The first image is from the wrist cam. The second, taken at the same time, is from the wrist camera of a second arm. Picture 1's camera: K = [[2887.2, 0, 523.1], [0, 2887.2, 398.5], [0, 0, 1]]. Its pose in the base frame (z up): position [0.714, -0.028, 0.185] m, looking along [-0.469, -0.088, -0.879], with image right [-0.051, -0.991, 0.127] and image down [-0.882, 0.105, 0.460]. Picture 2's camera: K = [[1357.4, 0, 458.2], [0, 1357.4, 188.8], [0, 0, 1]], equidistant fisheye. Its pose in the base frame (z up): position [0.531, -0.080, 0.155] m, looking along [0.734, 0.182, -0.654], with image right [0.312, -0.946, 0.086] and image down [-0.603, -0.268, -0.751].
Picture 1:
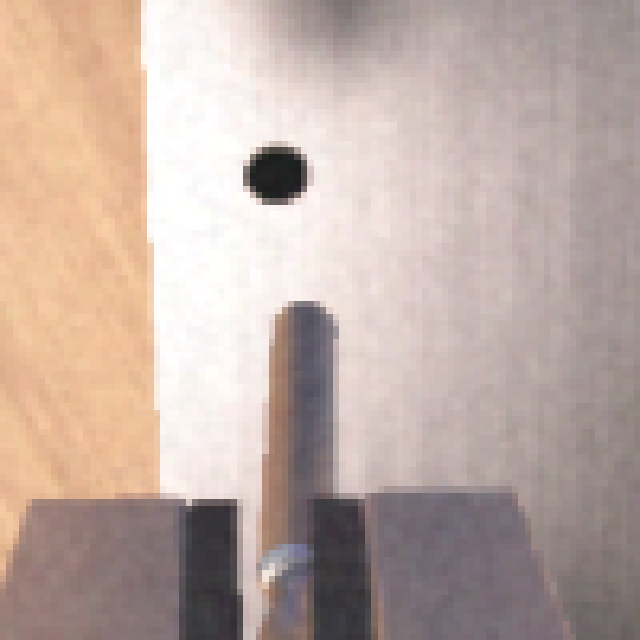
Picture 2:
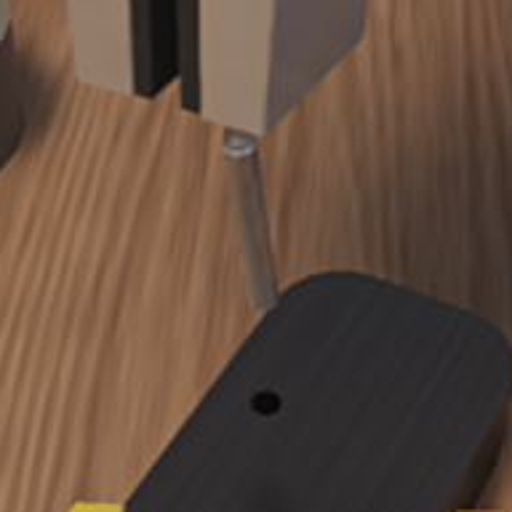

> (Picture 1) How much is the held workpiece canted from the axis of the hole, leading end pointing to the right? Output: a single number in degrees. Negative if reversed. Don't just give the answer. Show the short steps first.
Leading end at [304, 325]
20 mm back along its center line: [297, 511]
If it were straight, that would be at [327, 491]
The difference has a component of 32.5 px to the left
At about 18.96 px/mm, that's 32.5 / 18.96 = 1.7 mm
Its rear end leans asin(1.7 / 20) = 5° that way, so its leading end points to the right
=> 5
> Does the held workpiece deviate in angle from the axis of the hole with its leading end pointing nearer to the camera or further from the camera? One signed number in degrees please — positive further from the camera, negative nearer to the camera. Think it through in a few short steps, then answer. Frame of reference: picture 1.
Leading end at [304, 325]
20 mm back along its center line: [297, 511]
If it were straight, that would be at [327, 491]
The difference has a component of 16.7 px further from the camera
At about 16.42 px/mm, that's 16.7 / 16.42 = 1.0 mm
Its rear end leans asin(1.0 / 20) = 3° that way, so its leading end points nearer to the camera
=> -3
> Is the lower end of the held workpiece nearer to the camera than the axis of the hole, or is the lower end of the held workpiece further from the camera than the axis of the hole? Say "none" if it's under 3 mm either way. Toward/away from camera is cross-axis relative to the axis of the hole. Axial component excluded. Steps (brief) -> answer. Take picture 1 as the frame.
Picture 1: leading end at [304, 325], hole at [277, 174]
Picture 2: leading end at [264, 301], hole at [266, 403]
Let g be the gap along the axis, d the offset away from picture 1's camera, and s the offset to the right in picture 1
s ≈ 0.4 mm
In picture 1 it looks 9.0 mm out along the axis: 0.39 g + 0.92 d = 9.0
In picture 2 it looks 12.7 mm out along the axis: 0.64 g - 0.71 d - 0.3 s = 12.7
Solving: g = 21.0 mm, d = 0.9 mm
=> none
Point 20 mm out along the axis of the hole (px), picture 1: [294, 307]
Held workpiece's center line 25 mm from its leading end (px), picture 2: [240, 150]
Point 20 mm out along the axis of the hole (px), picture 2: [263, 301]
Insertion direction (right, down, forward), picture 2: [-0.09, 0.75, 0.65]
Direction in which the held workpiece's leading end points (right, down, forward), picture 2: [0.01, 0.74, 0.67]
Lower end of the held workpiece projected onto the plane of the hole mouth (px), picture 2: [266, 408]
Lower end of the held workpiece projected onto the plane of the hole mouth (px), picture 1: [285, 185]
